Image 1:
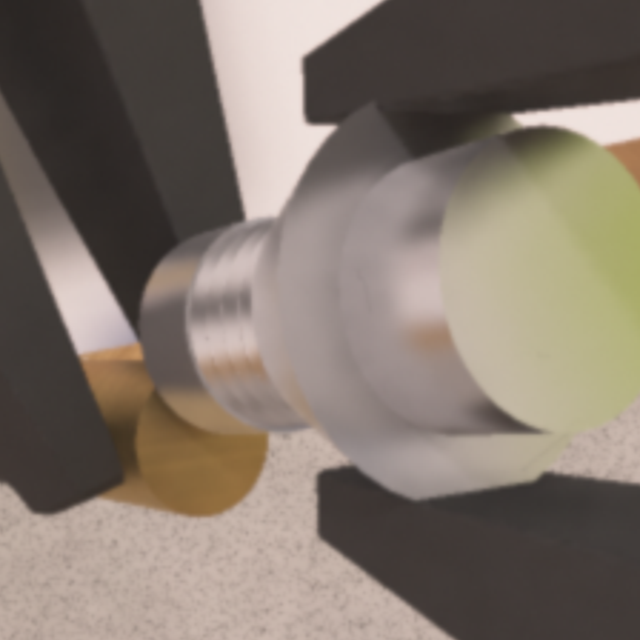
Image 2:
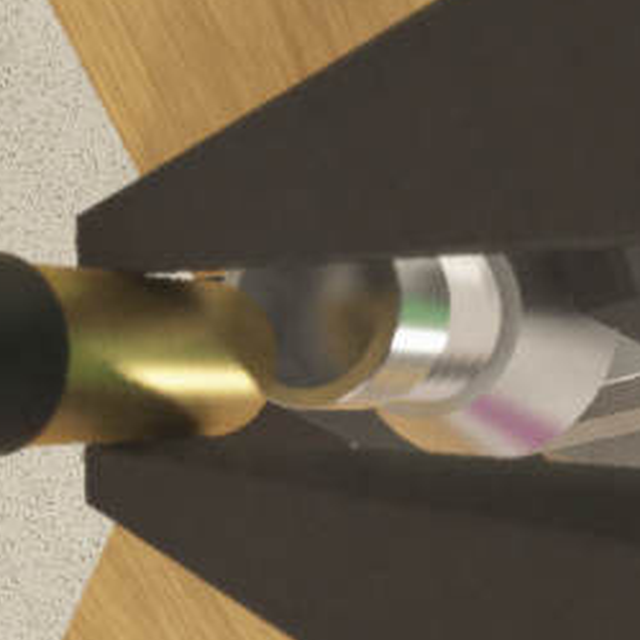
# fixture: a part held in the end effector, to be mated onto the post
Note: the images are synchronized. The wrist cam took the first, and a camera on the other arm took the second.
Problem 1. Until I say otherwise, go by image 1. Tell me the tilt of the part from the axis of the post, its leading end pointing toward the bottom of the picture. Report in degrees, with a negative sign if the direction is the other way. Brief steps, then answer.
Leading end at (229,332)
50 mm back along its center line: (533,282)
If it were straight, that would be at (552,327)
The difference has a component of 43.7 px toward the top of the picture
At about 12.02 px/mm, that's 43.7 / 12.02 = 3.6 mm
Its back end leans asin(3.6 / 50) = 4° that way, so its leading end points toward the bottom of the picture
Answer: 4
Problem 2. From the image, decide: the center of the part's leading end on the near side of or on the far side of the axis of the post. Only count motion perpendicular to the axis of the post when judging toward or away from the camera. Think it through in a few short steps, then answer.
Image 1: leading end at (229,332), post at (204,439)
Image 2: leading end at (304,305), post at (208,358)
Let g be the gap along the axis, d the offset away from image 1's camera, and s the offset downward in image 1
s ≈ -12.4 mm
In image 1 it looks 1.4 mm out along the axis: 0.53 g + 0.85 d + 0.06 s = 1.4
In image 2 it looks 10.4 mm out along the axis: 0.53 g - 0.35 d - 0.77 s = 10.4
Solving: g = 2.3 mm, d = 1.1 mm
Answer: Far side
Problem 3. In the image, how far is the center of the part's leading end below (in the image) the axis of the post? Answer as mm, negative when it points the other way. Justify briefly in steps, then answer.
Leading end at (229,332), post at (204,439)
Gap along the axis ≈ 2.4 mm
Pushed straight on, it lands at (218,332)
Its miss has a component of 107.6 px toward the top of the picture
Scale that way ≈ 8.7 px/mm
Offset = 107.6 / 8.7 = 12.4 mm
Answer: -12.4
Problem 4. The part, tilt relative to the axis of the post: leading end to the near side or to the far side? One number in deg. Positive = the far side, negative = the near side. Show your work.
Leading end at (229,332)
50 mm back along its center line: (533,282)
If it were straight, that would be at (552,327)
The difference has a component of 19.0 px to the near side
At about 8.7 px/mm, that's 19.0 / 8.7 = 2.2 mm
Its back end leans asin(2.2 / 50) = 3° that way, so its leading end points to the far side
Answer: 3
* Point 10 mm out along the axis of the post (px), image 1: (252,444)
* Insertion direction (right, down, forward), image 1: [-0.54, 0.02, 0.84]
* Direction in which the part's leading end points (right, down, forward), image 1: [-0.50, 0.09, 0.86]
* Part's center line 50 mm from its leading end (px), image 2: (505,324)
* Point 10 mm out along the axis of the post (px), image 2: (252,359)
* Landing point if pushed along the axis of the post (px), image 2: (293,304)
